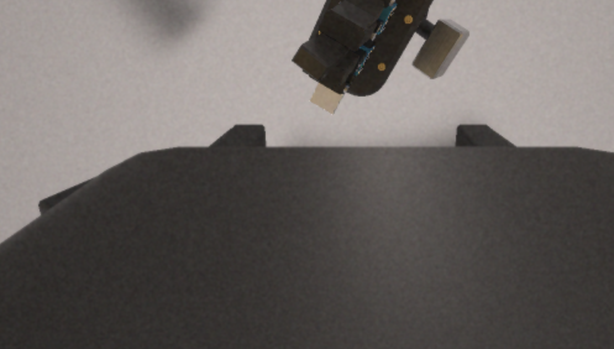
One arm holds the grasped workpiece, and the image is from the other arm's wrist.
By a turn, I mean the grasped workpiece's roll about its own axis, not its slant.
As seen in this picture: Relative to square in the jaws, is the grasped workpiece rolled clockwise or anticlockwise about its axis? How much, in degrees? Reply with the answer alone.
8.3° clockwise

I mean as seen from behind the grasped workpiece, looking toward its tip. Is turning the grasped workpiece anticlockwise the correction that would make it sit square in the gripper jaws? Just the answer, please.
no

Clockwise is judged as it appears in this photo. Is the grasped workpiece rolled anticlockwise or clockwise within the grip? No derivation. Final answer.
clockwise

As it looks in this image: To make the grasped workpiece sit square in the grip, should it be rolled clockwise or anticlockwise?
anticlockwise
